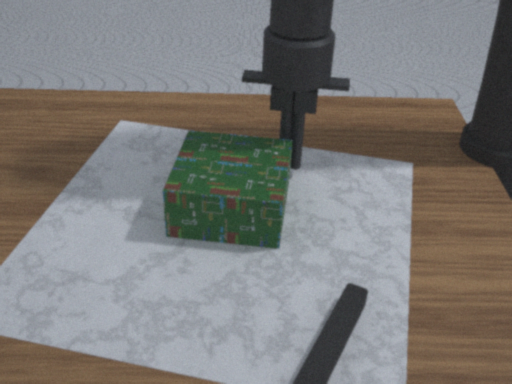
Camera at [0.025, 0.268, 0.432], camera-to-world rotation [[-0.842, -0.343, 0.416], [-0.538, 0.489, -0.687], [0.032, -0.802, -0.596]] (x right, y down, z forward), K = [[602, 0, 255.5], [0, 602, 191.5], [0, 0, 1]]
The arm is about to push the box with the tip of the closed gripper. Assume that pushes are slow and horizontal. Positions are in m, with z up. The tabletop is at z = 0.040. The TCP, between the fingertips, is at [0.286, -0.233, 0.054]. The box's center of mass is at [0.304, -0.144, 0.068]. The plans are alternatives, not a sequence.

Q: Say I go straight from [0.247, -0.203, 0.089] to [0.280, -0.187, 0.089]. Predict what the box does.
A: It slides, and turns counterclockwise by about 10° (seen from above).

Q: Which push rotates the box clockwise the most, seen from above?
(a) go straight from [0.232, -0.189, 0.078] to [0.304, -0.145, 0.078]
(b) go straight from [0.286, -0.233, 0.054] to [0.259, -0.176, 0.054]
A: (b)
